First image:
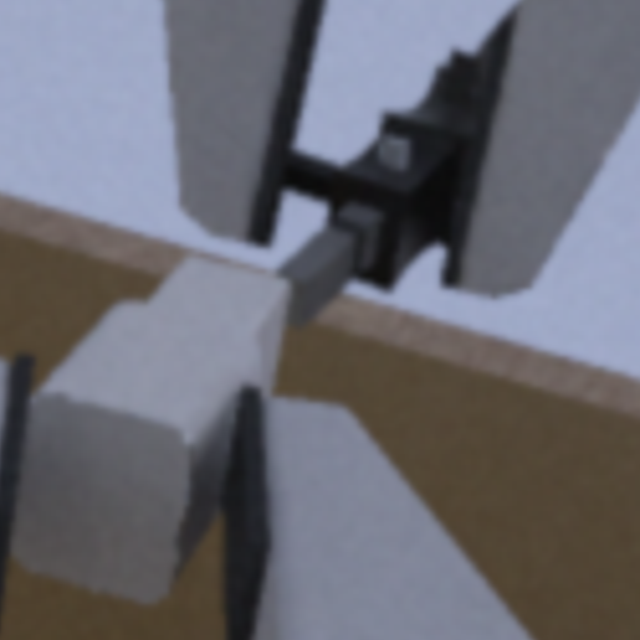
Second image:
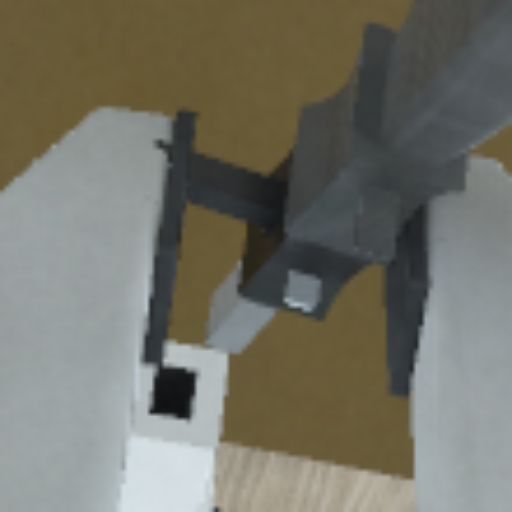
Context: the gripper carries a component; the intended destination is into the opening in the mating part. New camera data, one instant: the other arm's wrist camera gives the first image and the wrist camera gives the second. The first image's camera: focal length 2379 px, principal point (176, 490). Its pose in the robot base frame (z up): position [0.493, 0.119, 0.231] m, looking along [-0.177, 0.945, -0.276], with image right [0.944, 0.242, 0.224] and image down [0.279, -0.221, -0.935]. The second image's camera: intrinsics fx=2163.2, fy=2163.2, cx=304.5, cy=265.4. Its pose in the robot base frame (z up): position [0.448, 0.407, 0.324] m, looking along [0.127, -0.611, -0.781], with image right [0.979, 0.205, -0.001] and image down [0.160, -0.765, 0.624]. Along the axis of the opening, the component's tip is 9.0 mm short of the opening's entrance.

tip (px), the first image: (288, 300)
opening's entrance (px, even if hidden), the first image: (227, 328)
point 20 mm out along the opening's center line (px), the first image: (292, 243)
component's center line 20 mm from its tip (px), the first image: (398, 197)
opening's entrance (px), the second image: (173, 391)
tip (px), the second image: (224, 326)
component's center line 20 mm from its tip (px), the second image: (325, 209)
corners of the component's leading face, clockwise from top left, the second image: (211, 296), (244, 306), (236, 356), (203, 345)
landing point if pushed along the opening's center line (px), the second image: (204, 393)
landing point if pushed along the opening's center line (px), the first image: (259, 341)
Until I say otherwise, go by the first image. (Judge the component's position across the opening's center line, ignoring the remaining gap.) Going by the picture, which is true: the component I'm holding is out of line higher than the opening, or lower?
lower
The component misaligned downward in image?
Yes
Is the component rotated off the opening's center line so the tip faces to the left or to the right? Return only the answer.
left
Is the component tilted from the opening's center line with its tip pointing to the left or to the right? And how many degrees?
14 degrees left
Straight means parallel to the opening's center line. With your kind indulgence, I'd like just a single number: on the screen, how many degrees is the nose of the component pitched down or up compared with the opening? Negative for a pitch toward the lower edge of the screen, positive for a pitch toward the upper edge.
-8°
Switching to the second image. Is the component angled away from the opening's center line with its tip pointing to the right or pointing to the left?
left
